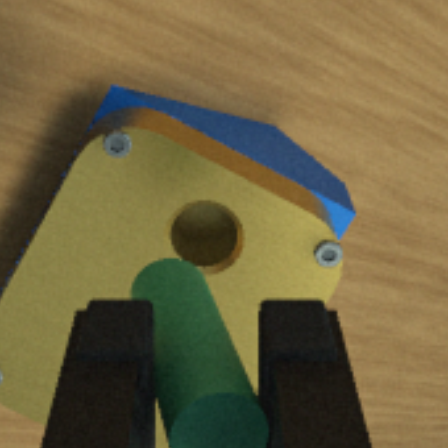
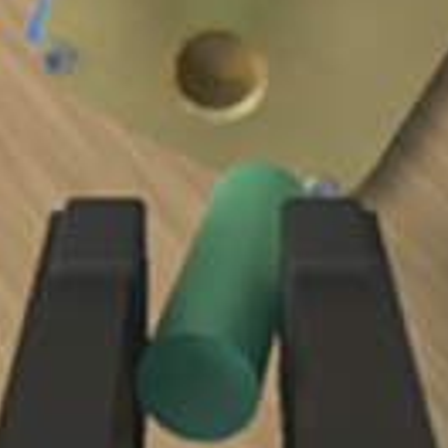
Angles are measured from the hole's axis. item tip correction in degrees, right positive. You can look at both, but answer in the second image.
-10.5
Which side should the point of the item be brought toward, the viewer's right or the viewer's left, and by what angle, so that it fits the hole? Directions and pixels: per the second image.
The viewer's left, 10.5°
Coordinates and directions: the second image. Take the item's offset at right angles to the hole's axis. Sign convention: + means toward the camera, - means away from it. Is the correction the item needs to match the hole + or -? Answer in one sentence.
The correction is +.
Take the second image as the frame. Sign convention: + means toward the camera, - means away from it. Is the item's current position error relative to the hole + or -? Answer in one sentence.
The error is -.
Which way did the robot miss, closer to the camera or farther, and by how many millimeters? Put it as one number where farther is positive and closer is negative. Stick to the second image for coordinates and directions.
+5.3 mm
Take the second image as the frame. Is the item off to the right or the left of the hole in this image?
The right
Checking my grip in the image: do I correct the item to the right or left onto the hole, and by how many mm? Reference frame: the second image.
Left, 5.5 mm
